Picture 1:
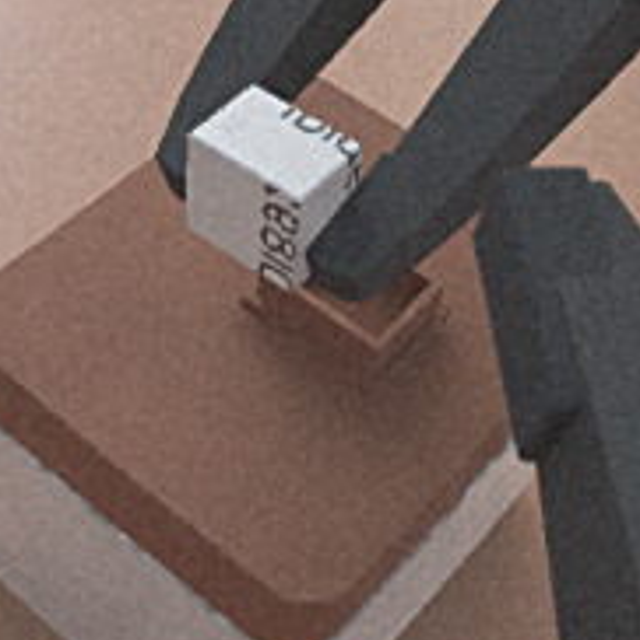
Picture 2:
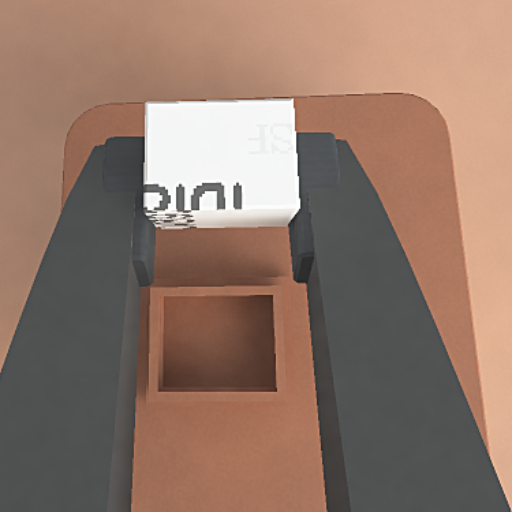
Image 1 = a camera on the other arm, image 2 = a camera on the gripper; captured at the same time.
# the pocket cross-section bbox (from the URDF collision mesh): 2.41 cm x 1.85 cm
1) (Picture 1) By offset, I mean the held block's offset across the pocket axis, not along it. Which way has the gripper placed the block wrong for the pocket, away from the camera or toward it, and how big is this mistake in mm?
Toward the camera, 22.8 mm.

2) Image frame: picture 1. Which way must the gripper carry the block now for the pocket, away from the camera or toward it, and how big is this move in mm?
Away from the camera, 22.8 mm.

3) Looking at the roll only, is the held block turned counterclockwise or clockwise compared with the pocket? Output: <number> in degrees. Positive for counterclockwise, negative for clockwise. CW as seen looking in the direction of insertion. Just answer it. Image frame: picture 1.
0.3

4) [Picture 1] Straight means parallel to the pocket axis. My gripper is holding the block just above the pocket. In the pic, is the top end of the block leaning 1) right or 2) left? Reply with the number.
2
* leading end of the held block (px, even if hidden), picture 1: (267, 233)
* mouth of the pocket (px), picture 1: (354, 275)
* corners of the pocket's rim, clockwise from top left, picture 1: (274, 267), (333, 216), (433, 282), (376, 339)
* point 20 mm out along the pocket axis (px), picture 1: (373, 203)
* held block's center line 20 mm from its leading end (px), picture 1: (275, 143)
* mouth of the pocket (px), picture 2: (216, 342)
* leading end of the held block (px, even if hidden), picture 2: (221, 181)
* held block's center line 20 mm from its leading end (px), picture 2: (220, 154)
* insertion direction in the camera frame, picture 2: [0.08, 0.29, 0.95]
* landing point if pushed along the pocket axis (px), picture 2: (230, 206)
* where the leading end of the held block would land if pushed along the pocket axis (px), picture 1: (245, 350)

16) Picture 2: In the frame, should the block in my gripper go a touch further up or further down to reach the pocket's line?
down
